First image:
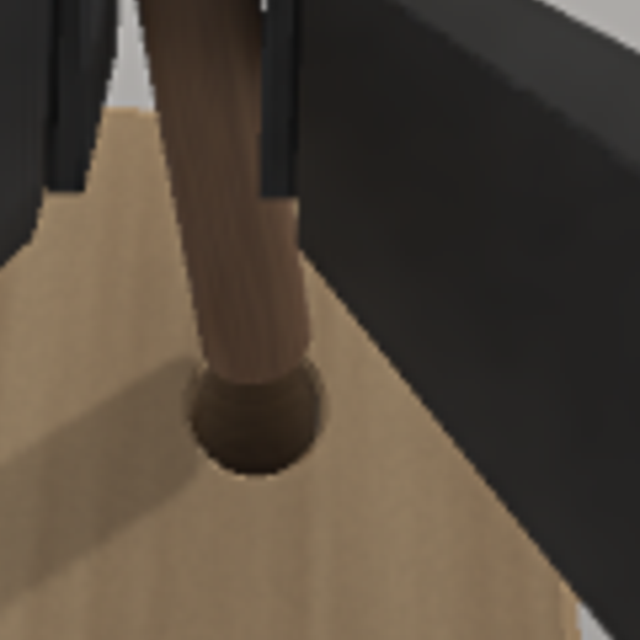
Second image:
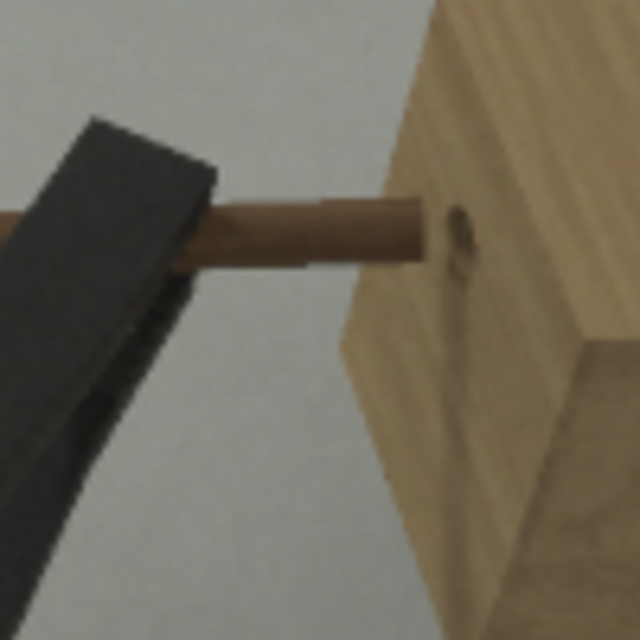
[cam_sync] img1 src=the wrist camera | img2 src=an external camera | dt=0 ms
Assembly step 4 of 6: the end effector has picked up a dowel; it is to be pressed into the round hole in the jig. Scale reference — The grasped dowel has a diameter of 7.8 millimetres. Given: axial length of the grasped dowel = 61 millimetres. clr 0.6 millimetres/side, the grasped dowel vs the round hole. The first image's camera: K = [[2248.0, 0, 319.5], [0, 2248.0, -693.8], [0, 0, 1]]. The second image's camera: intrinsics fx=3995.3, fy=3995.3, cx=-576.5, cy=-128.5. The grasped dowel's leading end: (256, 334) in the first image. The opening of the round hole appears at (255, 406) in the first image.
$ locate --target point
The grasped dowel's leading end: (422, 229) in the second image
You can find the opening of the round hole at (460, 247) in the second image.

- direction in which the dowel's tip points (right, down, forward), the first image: [0.10, 0.88, 0.45]
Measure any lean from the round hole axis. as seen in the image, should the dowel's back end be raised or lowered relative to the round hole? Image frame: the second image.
it should be lowered.
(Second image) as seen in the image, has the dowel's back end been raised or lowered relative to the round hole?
it's been raised.
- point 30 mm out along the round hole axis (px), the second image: (209, 267)
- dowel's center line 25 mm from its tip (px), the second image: (205, 237)
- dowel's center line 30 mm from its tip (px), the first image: (200, 13)
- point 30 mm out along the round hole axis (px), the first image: (272, 169)
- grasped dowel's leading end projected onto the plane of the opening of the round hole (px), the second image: (451, 227)
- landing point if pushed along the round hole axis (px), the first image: (254, 359)
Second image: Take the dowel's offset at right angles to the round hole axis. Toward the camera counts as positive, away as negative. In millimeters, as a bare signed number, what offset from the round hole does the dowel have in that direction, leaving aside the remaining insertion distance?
-2.3
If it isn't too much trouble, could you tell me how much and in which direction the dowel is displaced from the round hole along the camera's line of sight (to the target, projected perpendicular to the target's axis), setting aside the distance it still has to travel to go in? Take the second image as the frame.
2.3 mm away from the camera
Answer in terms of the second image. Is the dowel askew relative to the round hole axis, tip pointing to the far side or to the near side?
near side
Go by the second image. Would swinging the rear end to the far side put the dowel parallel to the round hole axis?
no
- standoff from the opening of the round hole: 3.4 mm
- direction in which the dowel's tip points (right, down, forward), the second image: [0.99, -0.05, -0.15]
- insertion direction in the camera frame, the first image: [-0.05, 0.78, 0.62]
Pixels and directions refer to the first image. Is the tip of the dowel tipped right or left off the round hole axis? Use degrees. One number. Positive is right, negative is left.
9
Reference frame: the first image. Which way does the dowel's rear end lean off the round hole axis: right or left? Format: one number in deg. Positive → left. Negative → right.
9
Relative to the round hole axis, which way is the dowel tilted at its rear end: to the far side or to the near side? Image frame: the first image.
far side
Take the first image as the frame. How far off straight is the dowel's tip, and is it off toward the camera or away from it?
11°, toward the camera
